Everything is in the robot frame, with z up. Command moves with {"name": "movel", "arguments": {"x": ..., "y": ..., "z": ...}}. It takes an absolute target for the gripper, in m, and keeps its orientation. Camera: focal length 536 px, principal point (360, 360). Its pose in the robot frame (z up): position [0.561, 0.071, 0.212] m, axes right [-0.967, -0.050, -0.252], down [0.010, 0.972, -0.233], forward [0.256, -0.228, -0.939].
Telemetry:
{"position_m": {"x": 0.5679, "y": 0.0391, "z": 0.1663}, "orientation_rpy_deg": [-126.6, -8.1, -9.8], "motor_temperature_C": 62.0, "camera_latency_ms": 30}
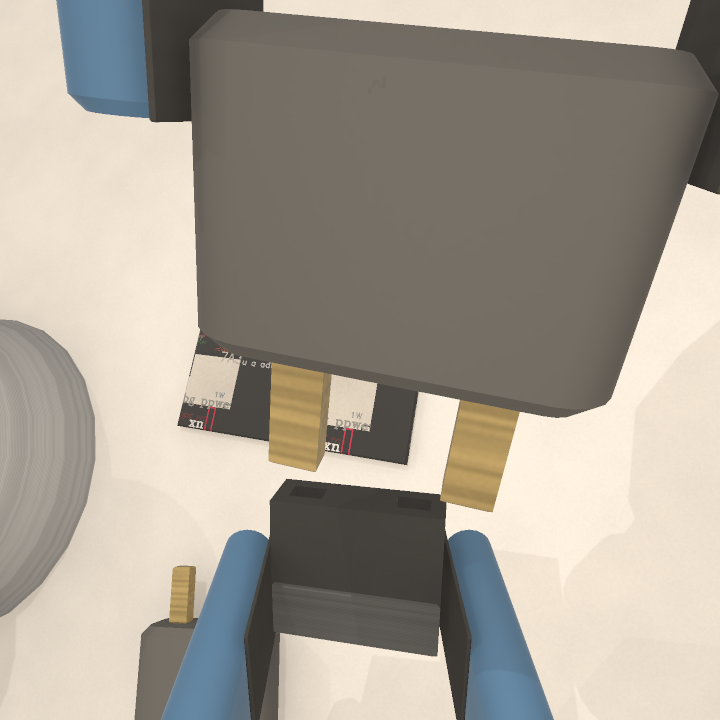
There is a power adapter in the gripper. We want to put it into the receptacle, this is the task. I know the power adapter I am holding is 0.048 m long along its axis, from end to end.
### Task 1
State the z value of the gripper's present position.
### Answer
0.1663 m
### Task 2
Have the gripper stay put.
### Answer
{"name": "movel", "arguments": {"x": 0.5679, "y": 0.0391, "z": 0.1663}}
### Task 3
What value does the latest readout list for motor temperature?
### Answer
62.0 C
